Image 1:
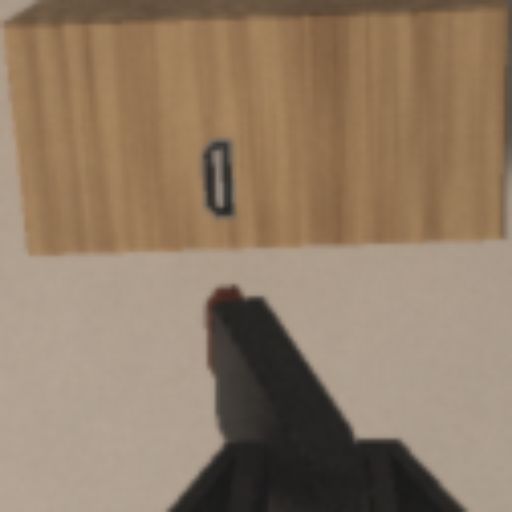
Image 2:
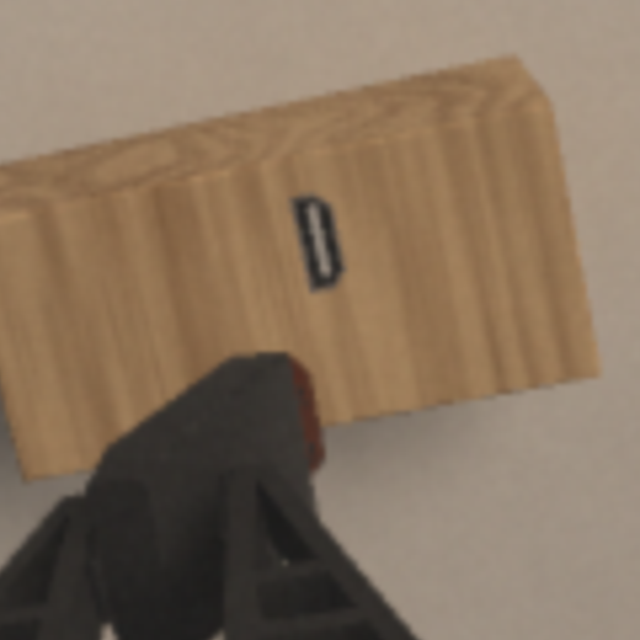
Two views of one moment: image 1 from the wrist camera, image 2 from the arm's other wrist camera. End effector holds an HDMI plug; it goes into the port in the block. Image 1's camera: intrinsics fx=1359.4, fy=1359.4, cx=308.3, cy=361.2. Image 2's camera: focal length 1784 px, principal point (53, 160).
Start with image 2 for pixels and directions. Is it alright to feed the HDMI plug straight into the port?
Not yet. Swing the HDMI plug's tail end 18° right and 7° away from the camera, pivoting on its leading end. Move the HDMI plug 5 mm right and 3 mm away from the camera. Then slide it straight in.
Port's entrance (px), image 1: (218, 179)
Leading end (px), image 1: (221, 331)
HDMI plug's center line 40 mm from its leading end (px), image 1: (313, 487)
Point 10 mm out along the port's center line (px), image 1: (215, 191)
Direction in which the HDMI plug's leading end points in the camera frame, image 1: [-0.32, -0.46, 0.83]
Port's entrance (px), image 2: (319, 242)
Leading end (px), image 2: (300, 415)
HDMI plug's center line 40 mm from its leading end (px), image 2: (168, 536)
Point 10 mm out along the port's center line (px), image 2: (321, 261)
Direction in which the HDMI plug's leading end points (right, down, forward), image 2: [0.43, -0.15, 0.89]
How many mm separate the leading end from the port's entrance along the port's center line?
Unclear at this size: roughly 59 to 88 mm. A closer look would settle it.
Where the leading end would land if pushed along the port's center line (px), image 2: (286, 225)
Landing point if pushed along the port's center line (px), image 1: (242, 197)
